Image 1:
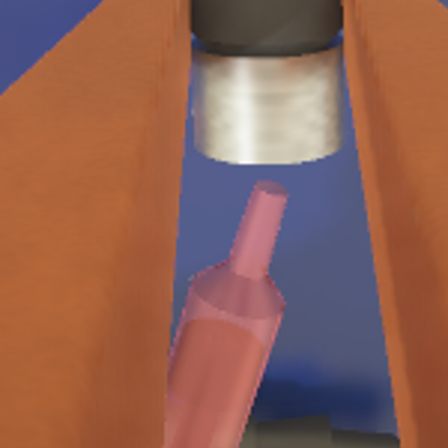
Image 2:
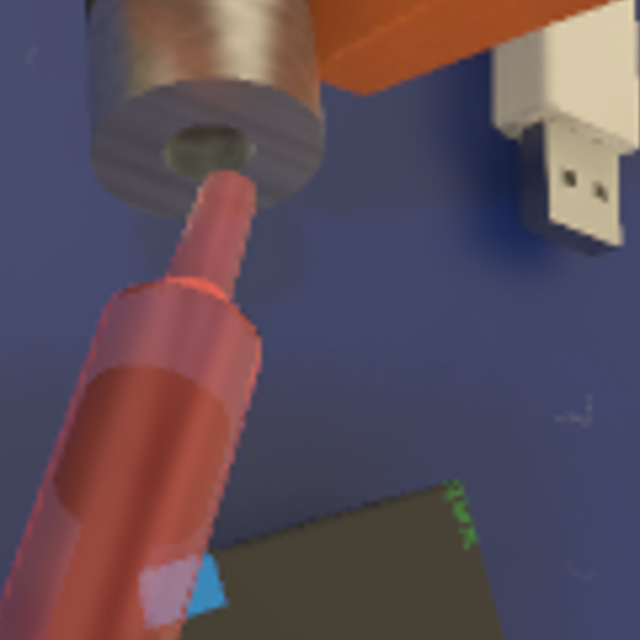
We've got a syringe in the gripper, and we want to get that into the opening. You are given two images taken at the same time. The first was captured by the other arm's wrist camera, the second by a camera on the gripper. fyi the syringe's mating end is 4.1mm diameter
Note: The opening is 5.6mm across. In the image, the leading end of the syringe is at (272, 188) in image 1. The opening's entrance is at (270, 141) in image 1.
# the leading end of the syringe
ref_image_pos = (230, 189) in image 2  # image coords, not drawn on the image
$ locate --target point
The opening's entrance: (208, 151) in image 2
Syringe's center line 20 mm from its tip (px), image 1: (218, 357)
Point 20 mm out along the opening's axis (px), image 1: (276, 327)
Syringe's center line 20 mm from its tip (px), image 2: (147, 443)
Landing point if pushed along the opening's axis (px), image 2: (226, 136)
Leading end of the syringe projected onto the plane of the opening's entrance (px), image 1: (270, 147)

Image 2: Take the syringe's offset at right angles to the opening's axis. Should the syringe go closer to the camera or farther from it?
Farther

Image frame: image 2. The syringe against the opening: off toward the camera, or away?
toward the camera

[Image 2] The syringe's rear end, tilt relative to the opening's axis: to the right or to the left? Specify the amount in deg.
17° left

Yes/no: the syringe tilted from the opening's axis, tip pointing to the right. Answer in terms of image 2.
Yes

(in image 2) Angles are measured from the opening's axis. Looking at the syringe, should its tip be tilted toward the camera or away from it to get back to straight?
toward
